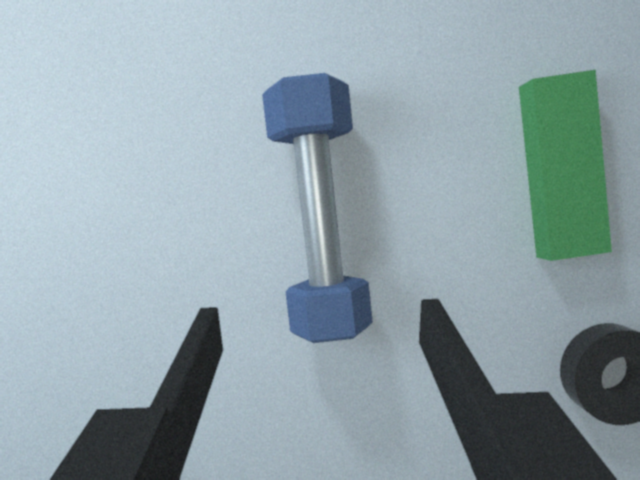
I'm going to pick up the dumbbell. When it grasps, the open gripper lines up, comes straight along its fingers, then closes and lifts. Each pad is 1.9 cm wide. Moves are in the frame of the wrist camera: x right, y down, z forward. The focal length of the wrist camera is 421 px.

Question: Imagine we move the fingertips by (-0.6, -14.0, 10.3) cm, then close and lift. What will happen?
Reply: It slips out as the fingers close.
